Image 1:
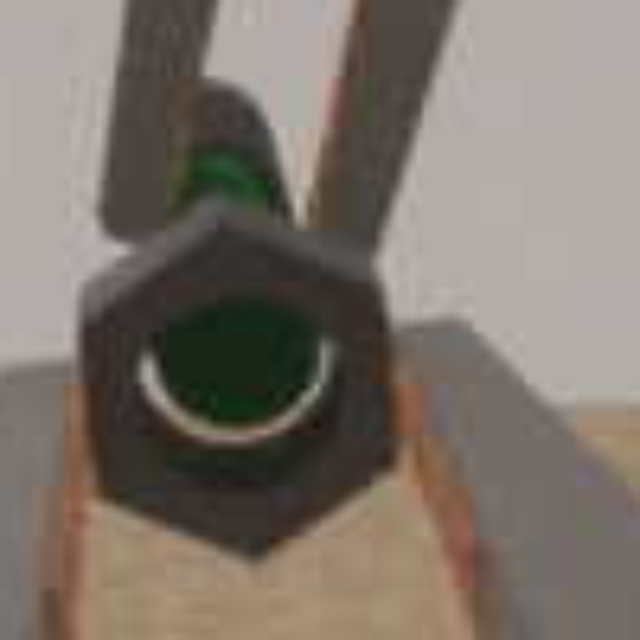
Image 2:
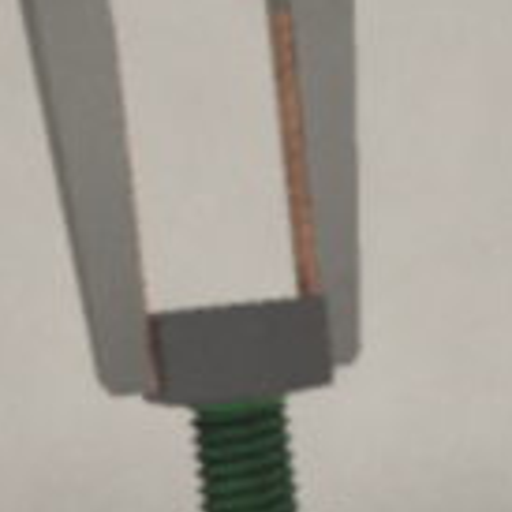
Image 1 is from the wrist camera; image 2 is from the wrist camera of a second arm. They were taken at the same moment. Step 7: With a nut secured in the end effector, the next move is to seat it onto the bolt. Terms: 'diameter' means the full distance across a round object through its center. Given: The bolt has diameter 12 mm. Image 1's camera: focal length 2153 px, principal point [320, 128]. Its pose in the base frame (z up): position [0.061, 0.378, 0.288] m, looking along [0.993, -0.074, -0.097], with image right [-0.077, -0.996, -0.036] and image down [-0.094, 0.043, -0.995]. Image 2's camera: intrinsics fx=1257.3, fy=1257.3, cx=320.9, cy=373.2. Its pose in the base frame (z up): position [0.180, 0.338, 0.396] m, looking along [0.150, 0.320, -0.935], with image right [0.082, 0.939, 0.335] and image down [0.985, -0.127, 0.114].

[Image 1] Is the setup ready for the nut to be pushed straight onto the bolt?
Yes. It's lined up and straight, so guide it straight on.
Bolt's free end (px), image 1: [236, 349]
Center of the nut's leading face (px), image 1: [234, 350]
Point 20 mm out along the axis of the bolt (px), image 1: [251, 445]
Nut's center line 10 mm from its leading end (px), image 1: [240, 395]
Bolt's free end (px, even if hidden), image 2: [236, 396]
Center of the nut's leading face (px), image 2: [238, 394]
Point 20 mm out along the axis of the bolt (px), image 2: [216, 219]
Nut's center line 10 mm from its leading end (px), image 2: [228, 306]
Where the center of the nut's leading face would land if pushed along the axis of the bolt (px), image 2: [238, 395]
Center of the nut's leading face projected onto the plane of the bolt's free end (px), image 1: [234, 349]
